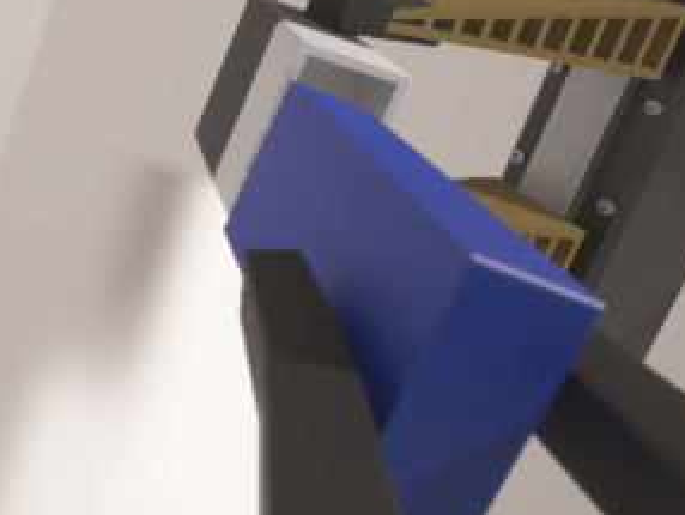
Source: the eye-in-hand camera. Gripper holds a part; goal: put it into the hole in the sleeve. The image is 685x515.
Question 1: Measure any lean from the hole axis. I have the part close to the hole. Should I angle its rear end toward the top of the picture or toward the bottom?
Bottom
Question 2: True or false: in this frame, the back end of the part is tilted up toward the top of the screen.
True
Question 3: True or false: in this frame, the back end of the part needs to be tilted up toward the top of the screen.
False
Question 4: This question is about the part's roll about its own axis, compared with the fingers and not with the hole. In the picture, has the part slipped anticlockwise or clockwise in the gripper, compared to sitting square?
clockwise
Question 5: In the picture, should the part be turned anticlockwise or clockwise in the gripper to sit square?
anticlockwise
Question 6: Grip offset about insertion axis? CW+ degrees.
+21.1°
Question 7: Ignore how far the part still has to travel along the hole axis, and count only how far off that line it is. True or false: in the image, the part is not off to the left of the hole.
False
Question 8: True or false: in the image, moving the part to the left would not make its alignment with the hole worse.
False
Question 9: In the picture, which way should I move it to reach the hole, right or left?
right
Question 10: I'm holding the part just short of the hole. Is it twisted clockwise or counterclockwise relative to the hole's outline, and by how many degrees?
Clockwise, 2.7 degrees.
